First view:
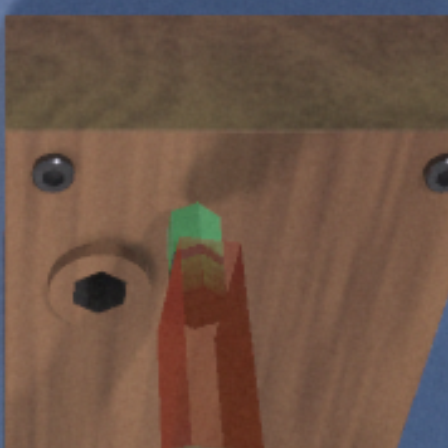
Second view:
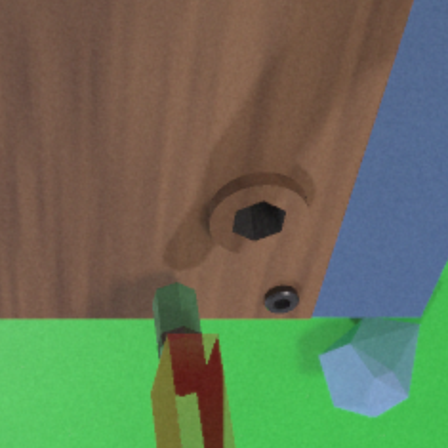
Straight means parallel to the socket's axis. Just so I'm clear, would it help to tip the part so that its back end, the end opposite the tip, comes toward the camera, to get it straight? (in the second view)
Yes

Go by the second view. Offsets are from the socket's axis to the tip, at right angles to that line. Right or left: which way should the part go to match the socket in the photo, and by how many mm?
Right, 12.0 mm

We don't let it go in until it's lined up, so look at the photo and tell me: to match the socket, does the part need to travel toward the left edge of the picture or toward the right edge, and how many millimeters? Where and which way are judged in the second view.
Toward the right edge, 12.0 mm

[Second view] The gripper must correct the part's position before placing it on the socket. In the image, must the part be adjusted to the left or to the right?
To the right

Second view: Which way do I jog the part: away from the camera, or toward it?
toward

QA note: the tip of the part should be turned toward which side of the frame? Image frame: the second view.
Right

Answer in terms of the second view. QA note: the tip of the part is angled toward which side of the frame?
Left

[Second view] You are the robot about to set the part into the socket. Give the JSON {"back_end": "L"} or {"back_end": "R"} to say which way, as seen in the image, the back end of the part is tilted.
{"back_end": "R"}

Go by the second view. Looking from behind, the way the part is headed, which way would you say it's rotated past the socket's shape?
Clockwise.
